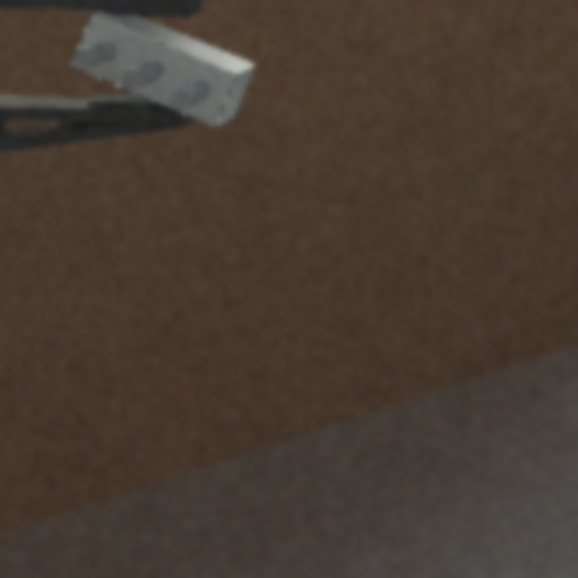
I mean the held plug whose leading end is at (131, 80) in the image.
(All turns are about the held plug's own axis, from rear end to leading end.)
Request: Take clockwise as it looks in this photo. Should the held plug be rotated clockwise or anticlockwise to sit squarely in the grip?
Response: Anticlockwise

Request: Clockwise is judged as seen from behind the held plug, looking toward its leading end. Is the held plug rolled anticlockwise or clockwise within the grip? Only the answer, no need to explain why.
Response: Anticlockwise

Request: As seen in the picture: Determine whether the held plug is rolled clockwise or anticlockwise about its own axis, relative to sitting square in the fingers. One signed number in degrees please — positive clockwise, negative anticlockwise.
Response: +20

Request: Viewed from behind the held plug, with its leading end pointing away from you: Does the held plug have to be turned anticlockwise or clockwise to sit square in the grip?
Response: Clockwise
